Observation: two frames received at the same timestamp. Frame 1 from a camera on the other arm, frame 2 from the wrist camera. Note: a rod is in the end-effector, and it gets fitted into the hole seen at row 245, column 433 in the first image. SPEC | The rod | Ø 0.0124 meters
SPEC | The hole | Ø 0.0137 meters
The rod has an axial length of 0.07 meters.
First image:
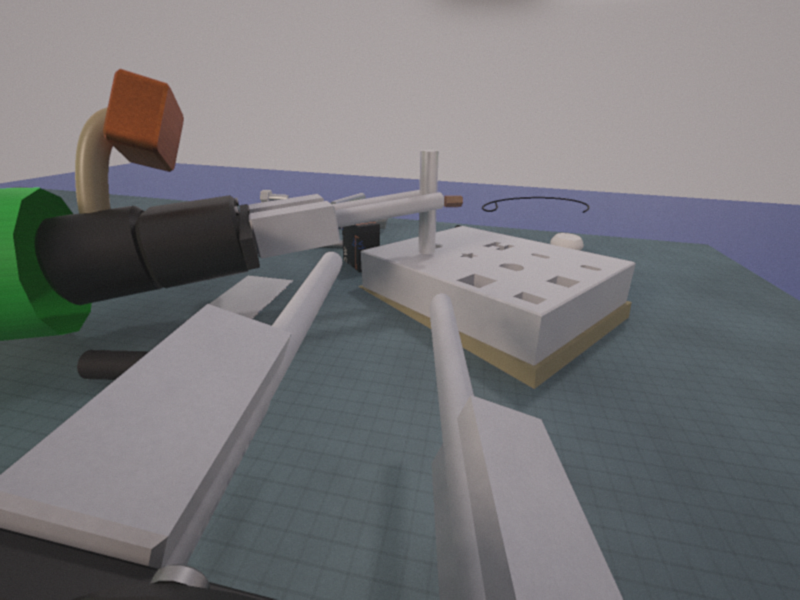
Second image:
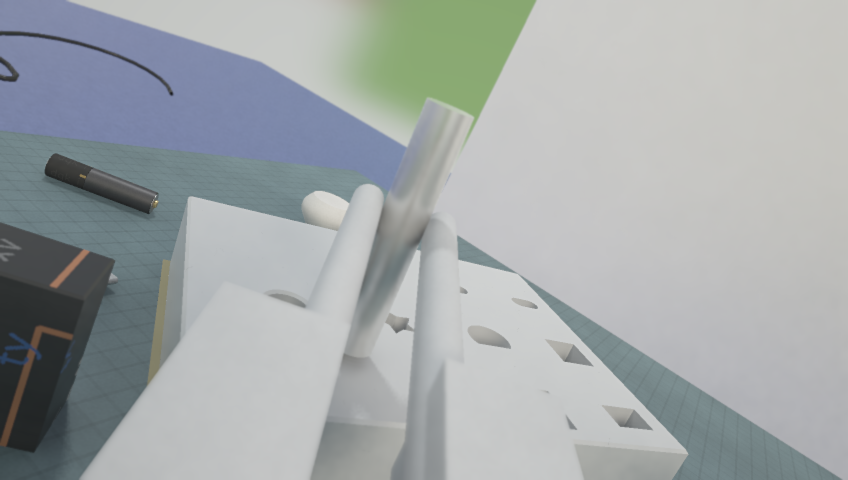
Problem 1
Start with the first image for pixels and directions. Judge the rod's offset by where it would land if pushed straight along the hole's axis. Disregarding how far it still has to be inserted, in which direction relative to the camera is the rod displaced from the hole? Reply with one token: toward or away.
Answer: toward

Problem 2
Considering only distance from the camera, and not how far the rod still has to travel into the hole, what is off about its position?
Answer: It is too close to the camera

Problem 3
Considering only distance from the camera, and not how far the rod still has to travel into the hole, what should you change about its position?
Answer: Move it farther from the camera

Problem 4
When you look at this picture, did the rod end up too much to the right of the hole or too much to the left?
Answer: left
